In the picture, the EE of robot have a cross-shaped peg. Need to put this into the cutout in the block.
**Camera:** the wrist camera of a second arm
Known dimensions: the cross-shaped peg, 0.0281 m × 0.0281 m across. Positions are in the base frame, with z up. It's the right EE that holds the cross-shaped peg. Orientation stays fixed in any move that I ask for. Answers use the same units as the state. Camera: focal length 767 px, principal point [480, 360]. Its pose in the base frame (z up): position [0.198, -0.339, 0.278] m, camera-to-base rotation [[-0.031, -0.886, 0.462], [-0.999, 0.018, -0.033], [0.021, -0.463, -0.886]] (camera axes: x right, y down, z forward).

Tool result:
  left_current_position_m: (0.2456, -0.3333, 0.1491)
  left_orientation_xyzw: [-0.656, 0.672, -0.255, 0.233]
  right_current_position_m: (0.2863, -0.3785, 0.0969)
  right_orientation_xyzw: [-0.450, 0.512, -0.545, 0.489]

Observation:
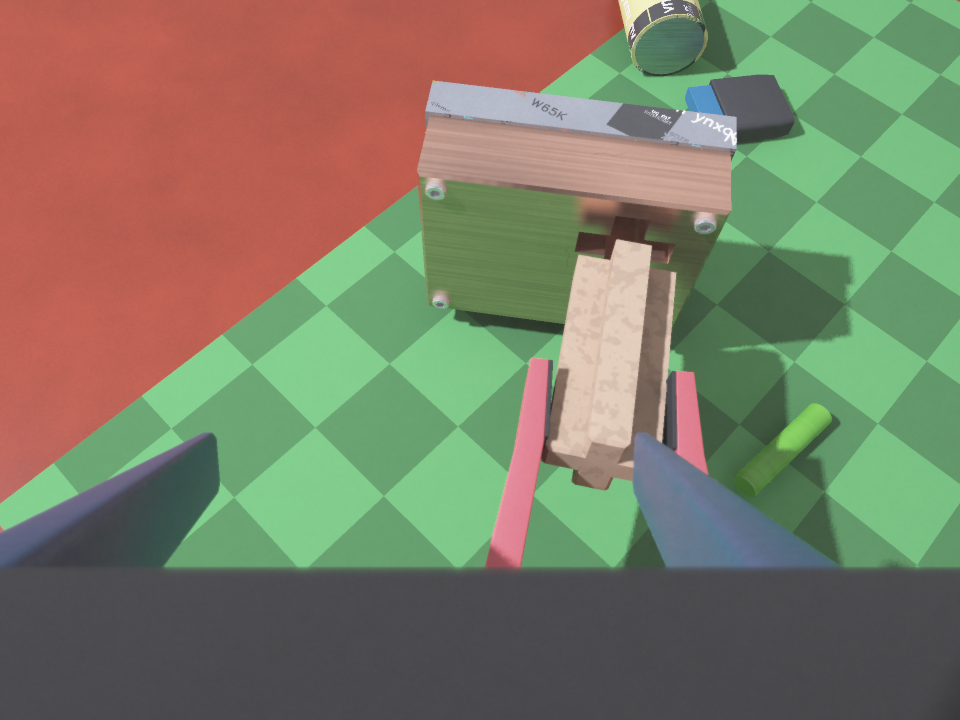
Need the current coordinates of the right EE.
(0.2863, -0.3785, 0.0969)
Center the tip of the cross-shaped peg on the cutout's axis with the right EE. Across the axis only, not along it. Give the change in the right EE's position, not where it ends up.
(0.0001, 0.0003, -0.0010)
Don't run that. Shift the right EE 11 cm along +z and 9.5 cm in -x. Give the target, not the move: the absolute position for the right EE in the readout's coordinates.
(0.1913, -0.3785, 0.2069)
